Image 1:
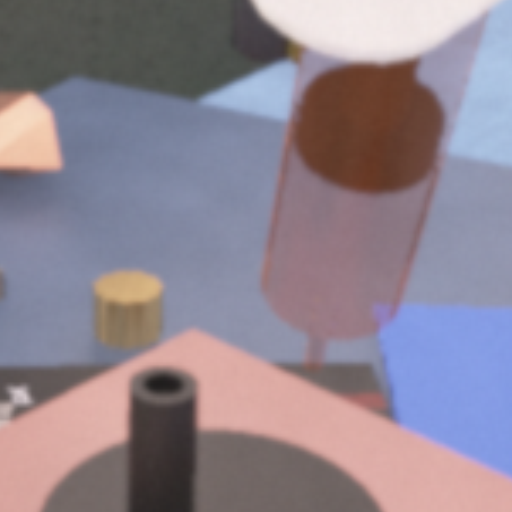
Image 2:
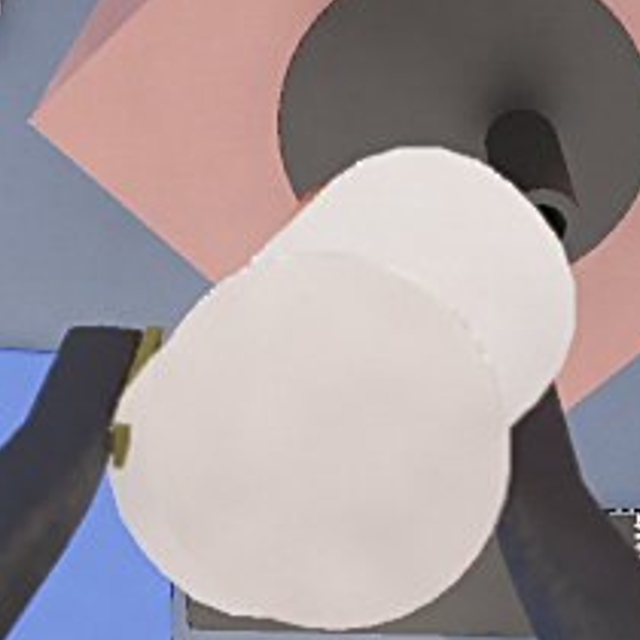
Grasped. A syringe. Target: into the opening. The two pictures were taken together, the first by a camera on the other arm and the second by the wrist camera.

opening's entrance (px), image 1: (163, 384)
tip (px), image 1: (312, 364)
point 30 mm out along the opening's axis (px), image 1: (167, 215)
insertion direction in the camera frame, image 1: [-0.01, 0.88, 0.47]
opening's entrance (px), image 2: (541, 226)
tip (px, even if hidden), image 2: (372, 232)
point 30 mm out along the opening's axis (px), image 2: (572, 352)
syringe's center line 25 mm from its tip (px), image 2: (364, 264)
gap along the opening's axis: 0.005 m
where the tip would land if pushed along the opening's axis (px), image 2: (372, 216)
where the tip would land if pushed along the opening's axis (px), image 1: (310, 388)
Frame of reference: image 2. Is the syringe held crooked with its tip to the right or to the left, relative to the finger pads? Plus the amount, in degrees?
3.8 degrees right
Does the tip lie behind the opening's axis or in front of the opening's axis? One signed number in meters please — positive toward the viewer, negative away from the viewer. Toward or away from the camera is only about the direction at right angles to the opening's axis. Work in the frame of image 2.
0.004
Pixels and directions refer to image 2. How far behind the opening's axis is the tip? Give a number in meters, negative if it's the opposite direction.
-0.004
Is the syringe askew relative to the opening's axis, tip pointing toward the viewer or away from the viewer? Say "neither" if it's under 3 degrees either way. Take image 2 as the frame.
away
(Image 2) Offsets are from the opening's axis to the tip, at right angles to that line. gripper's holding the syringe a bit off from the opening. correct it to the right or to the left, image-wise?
to the right
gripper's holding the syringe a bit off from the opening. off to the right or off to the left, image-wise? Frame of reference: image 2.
to the left
